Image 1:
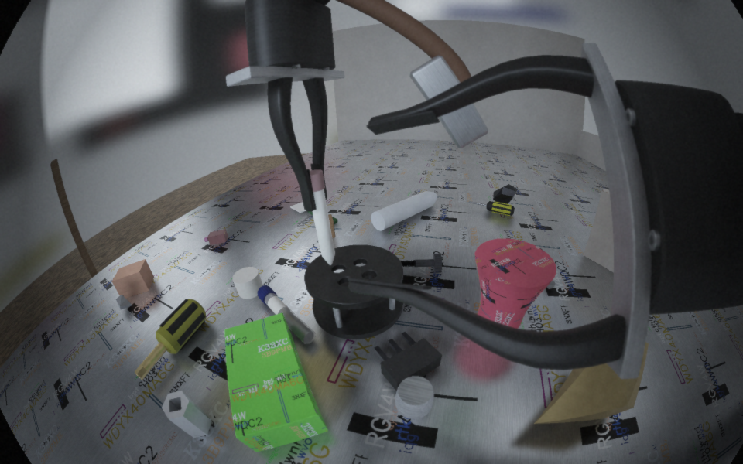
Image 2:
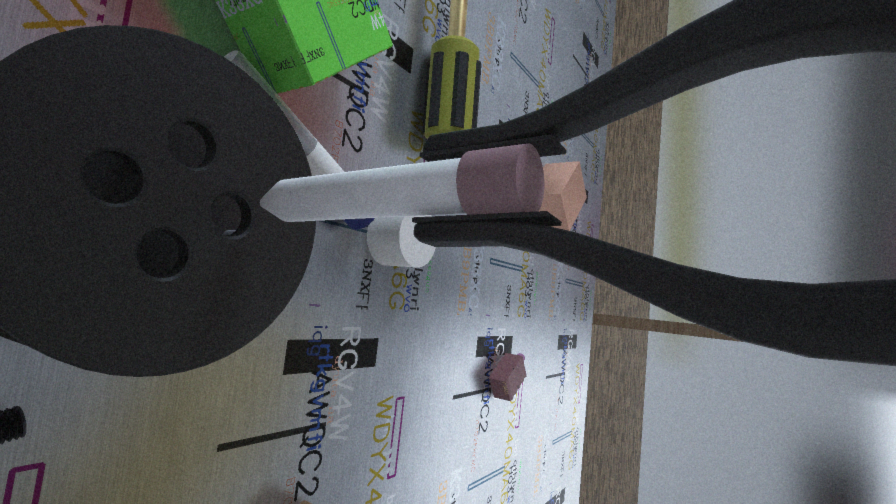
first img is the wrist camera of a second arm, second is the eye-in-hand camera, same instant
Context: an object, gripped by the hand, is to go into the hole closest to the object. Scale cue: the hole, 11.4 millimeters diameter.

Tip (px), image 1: (330, 264)
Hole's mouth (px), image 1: (338, 268)
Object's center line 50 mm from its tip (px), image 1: (319, 207)
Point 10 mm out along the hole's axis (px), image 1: (336, 257)
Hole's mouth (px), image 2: (233, 215)
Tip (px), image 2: (264, 202)
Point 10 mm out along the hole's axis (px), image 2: (256, 214)
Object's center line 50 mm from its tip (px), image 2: (415, 189)
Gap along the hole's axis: 0.0061 m
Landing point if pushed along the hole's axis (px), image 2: (250, 203)
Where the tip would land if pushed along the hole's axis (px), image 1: (331, 270)
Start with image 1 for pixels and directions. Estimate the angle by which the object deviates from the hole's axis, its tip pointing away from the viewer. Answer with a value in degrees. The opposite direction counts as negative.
1
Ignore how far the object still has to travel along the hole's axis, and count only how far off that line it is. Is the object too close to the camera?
Yes.
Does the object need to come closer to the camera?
No.
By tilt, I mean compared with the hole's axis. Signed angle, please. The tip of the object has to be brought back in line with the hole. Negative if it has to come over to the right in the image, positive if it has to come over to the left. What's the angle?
2°
